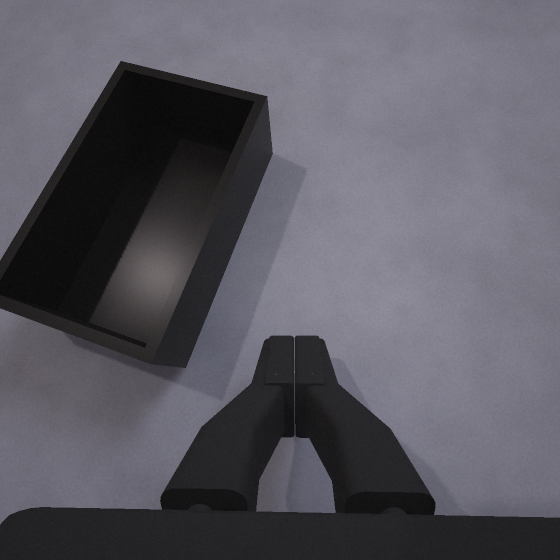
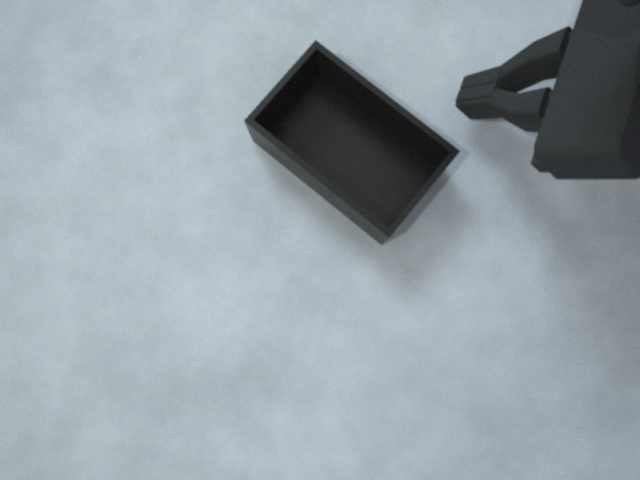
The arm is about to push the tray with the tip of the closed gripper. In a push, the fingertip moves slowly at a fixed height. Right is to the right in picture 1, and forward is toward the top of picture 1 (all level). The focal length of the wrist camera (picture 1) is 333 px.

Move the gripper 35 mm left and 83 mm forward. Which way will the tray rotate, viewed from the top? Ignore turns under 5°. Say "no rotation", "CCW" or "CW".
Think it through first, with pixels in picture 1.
The push goes from [294, 359] to [213, 170].
In picture 1, it goes mostly up.
The center of mass is at [157, 217].
The push's line passes right of the center of mass.
Pushing up, right of the center of mass, turns it counterclockwise.
Answer: CCW

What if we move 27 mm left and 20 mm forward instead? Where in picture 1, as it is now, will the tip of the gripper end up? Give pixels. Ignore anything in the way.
[226, 307]
